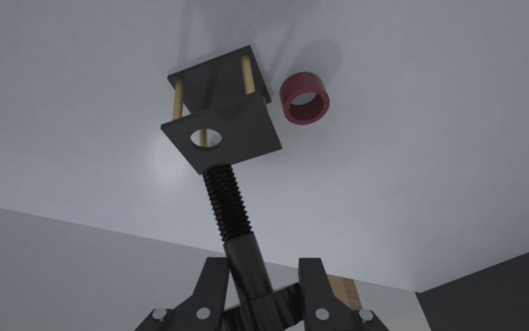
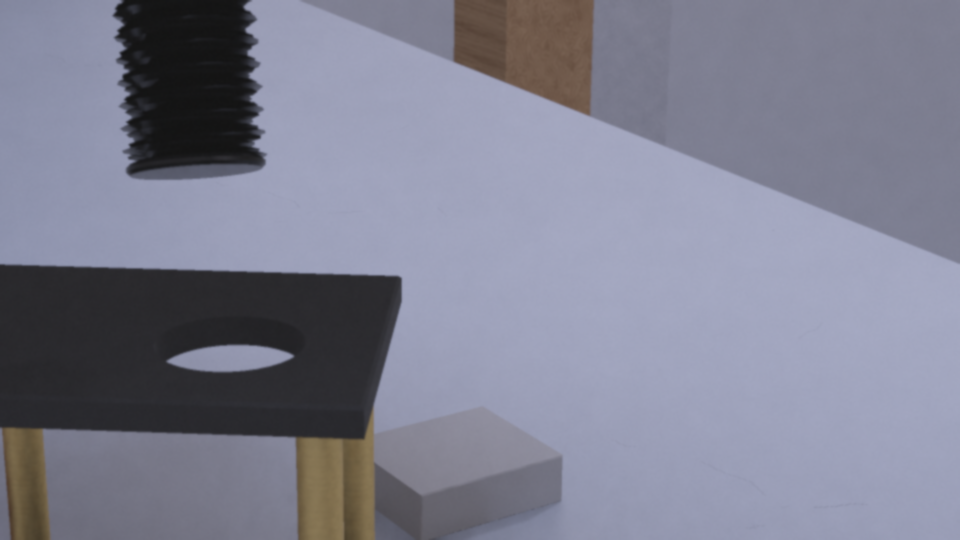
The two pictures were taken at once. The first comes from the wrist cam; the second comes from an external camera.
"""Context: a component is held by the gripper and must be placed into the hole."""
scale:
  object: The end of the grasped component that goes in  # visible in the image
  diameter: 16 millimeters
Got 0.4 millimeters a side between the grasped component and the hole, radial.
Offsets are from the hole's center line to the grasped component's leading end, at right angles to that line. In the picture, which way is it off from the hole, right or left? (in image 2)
left
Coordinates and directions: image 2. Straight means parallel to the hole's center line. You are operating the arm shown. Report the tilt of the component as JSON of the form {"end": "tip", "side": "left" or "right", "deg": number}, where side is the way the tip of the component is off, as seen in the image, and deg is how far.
{"end": "tip", "side": "right", "deg": 2}
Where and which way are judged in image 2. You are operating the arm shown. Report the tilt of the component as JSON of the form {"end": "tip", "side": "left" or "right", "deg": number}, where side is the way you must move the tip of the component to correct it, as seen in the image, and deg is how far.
{"end": "tip", "side": "left", "deg": 2}
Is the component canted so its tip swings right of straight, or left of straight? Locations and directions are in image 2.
Right
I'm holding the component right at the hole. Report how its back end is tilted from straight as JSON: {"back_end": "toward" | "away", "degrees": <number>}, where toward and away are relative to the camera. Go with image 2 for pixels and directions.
{"back_end": "away", "degrees": 22}
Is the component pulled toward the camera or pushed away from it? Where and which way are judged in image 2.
pushed
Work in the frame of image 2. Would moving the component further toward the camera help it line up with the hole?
Yes
